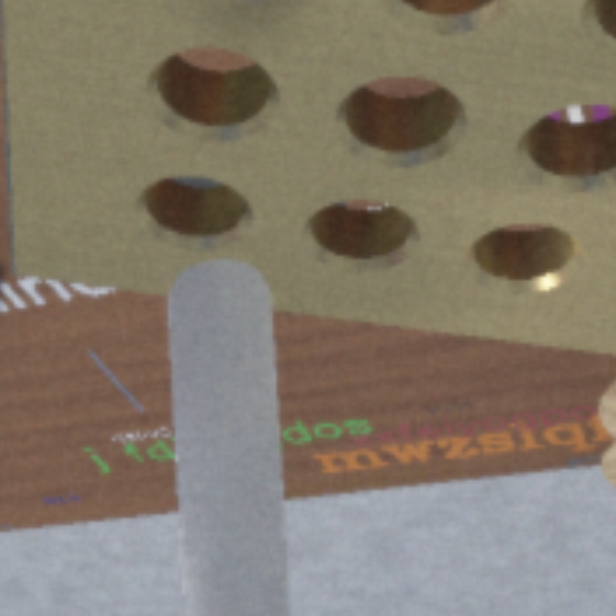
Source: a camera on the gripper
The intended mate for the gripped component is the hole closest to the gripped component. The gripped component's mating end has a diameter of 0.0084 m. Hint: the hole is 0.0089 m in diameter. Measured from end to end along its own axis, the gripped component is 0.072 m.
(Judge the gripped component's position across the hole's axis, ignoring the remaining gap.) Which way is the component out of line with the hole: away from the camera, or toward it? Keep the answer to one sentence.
It is out of line away from the camera.

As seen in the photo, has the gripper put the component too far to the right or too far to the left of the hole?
It has put it too far to the right.

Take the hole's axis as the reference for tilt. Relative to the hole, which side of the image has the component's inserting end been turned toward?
Left

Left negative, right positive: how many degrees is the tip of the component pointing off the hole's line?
-7°

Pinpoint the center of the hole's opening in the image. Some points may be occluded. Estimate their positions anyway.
(212, 97)

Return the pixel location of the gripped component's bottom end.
(218, 288)

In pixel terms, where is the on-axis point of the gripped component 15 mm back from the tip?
(228, 462)

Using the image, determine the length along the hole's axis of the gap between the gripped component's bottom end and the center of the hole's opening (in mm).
13.2

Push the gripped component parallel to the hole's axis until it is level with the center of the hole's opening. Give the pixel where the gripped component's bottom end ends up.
(230, 136)

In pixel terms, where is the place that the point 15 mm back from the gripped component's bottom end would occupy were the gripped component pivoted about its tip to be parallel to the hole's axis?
(204, 465)
